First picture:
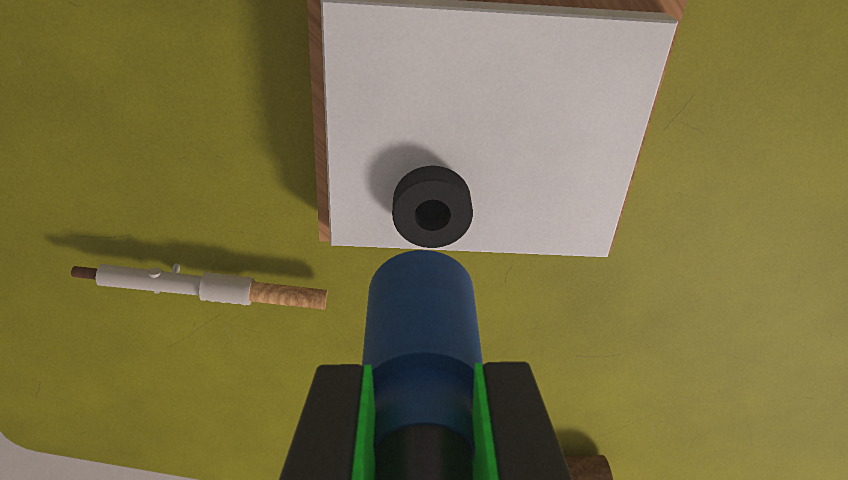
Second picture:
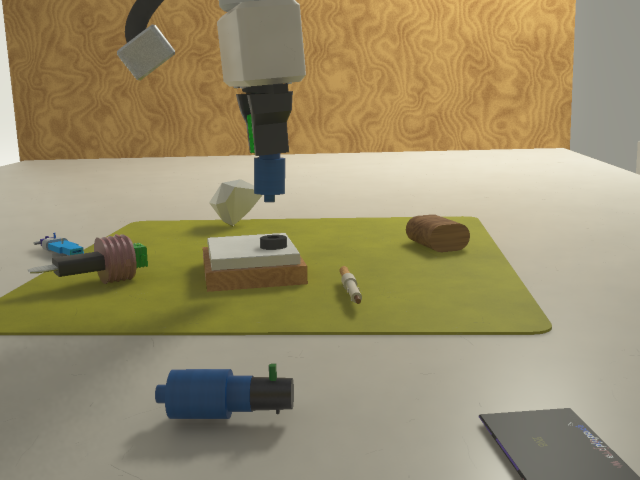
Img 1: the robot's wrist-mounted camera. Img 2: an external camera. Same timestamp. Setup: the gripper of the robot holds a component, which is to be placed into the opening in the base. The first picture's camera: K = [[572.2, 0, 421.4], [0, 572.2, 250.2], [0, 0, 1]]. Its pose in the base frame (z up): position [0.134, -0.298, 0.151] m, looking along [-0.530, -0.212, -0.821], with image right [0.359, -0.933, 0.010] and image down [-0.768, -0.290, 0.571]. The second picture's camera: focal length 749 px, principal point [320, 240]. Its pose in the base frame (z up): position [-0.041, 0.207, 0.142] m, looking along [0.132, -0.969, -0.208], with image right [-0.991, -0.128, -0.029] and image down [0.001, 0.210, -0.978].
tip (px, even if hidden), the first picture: [420, 274]
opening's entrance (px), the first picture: [432, 215]
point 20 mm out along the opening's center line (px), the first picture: [434, 262]
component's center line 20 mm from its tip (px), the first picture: [421, 346]
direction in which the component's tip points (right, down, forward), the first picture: [-0.01, -0.61, 0.79]
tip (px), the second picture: [269, 201]
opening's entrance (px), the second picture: [273, 237]
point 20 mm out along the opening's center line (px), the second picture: [272, 210]
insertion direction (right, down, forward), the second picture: [0.03, 0.98, 0.21]
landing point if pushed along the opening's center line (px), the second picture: [271, 238]
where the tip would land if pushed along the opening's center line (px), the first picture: [419, 207]
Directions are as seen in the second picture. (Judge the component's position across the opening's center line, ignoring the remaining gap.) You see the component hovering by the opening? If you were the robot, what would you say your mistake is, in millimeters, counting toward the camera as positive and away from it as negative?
+3 mm
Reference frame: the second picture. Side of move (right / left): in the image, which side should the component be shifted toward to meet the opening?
Right
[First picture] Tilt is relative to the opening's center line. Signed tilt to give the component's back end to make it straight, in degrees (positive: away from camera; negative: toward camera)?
-3°
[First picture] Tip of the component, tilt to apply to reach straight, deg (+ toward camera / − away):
-3°
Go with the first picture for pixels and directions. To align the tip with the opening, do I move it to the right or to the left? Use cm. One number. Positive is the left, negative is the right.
-0.3
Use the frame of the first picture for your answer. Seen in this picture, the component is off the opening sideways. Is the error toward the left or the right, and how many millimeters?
Toward the left, 3 mm
